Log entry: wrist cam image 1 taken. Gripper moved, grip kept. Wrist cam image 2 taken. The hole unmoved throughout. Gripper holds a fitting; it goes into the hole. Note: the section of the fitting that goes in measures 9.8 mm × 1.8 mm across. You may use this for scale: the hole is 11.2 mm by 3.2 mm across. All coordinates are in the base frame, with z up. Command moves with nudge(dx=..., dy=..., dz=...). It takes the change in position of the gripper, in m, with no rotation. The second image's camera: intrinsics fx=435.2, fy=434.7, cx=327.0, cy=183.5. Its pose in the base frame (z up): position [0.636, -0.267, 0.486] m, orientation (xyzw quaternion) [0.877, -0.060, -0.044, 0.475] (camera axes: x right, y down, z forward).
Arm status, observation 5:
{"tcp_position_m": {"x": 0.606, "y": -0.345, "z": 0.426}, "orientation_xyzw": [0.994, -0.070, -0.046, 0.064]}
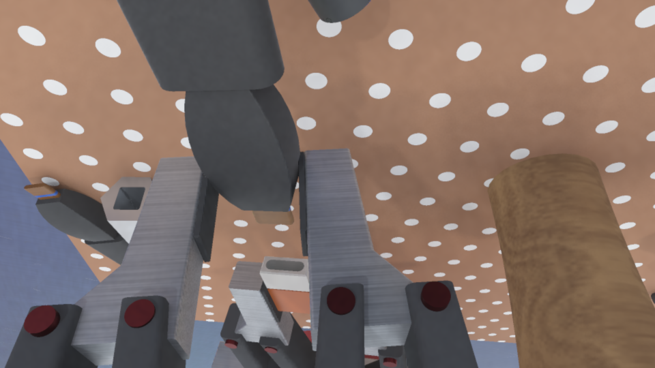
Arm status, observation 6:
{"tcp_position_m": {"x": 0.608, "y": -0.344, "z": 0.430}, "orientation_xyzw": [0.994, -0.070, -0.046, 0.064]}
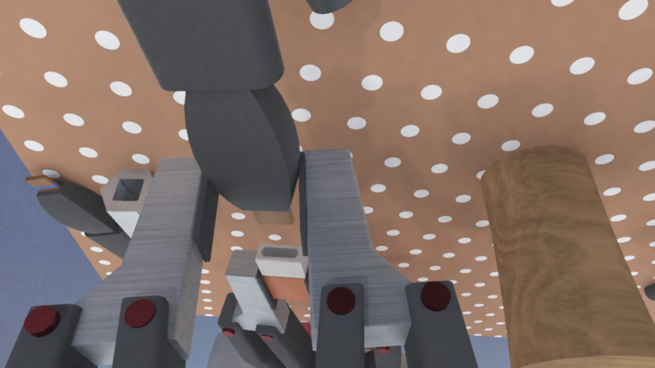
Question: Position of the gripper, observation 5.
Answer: {"x": 0.606, "y": -0.345, "z": 0.426}
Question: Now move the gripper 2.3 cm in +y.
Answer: nudge(dx=0.000, dy=0.023, dz=0.000)
